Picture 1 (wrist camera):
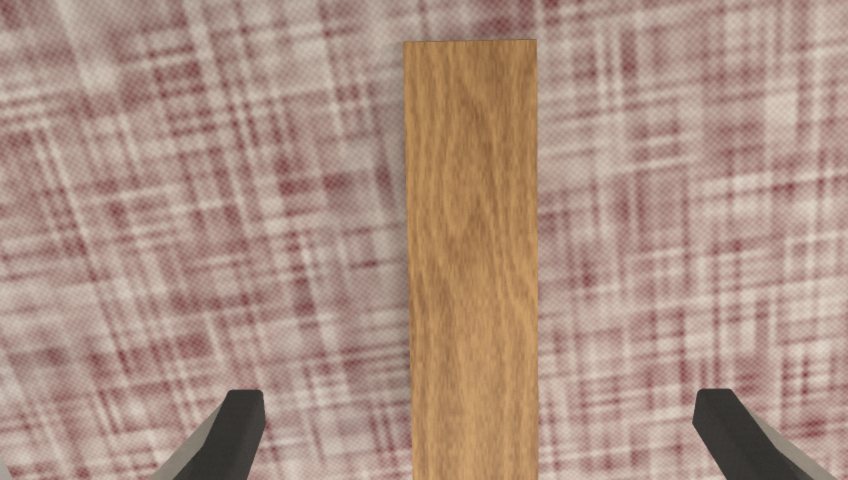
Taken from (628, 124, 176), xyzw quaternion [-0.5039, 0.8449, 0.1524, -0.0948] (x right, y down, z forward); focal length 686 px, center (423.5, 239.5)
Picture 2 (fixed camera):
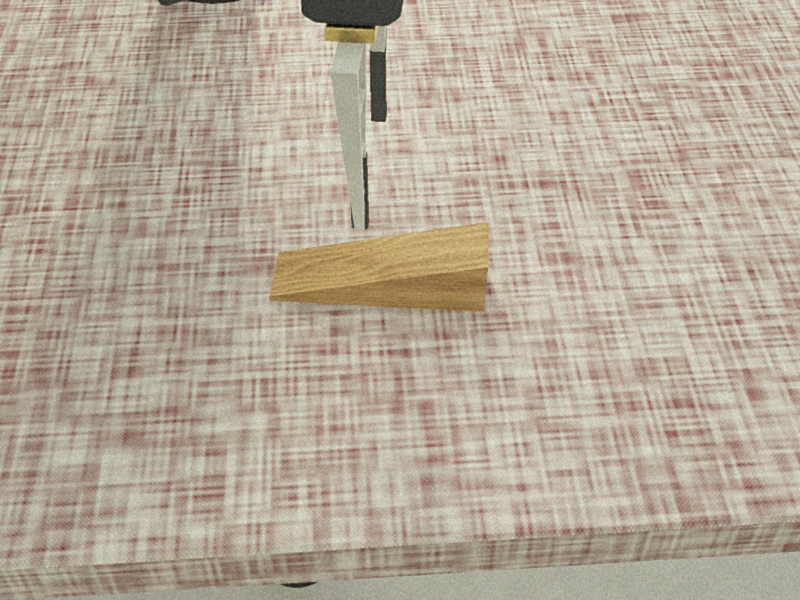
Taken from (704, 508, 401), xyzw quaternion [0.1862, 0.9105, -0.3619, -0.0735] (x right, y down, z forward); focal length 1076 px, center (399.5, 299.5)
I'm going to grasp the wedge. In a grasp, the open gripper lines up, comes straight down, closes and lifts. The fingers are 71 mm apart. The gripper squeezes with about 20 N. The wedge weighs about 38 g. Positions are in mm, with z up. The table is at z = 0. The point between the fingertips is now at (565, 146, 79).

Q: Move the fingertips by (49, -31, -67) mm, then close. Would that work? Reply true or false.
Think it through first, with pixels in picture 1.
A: Open fingertips: (322, 19) and (634, 20)
Their height above the table: 12 mm
Way in: clear.
Between the pads: nothing. They close 37 mm to the side of it.
Answer: false

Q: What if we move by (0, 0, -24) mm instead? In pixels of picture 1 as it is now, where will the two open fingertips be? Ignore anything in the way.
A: (291, 335) and (647, 335)

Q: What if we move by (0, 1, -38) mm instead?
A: (297, 307) and (623, 306)
